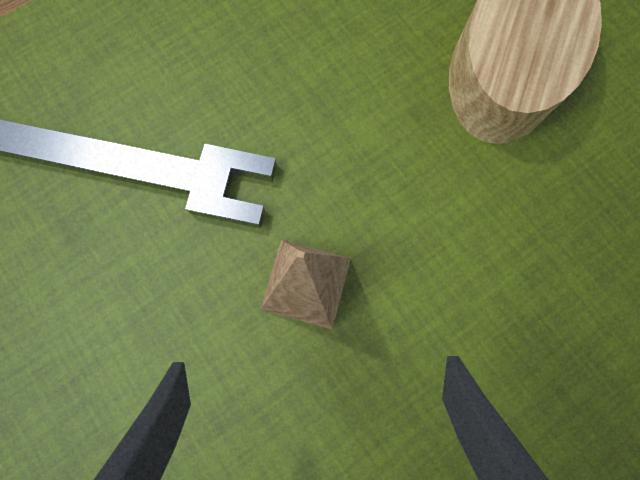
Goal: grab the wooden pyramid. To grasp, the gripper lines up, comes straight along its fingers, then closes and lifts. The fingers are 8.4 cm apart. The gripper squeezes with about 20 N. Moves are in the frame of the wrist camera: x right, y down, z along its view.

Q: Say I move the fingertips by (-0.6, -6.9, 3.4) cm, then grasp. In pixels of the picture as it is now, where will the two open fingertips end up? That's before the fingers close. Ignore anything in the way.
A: (199, 185) and (406, 182)

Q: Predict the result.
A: The fingers miss it, and close on air.

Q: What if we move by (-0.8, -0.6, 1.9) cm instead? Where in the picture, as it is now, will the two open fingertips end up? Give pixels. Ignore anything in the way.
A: (180, 351) and (407, 346)

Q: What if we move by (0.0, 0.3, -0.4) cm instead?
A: (184, 396) and (447, 390)

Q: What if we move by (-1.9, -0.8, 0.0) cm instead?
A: (129, 359) and (386, 354)

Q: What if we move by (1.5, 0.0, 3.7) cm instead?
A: (251, 354) and (454, 350)
